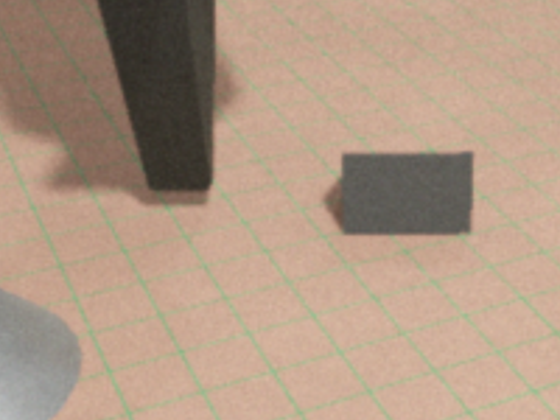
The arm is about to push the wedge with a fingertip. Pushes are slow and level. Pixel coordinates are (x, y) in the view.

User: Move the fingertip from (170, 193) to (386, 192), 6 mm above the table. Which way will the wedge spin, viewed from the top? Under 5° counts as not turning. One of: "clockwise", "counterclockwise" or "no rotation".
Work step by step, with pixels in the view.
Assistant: In the view, it goes mostly right.
The center of mass is at (407, 183). Projected to the push's height, it's at (407, 191).
The push's line passes through the center of mass.
Pushing right, through the center of mass, slides it with almost no turn.
Answer: no rotation
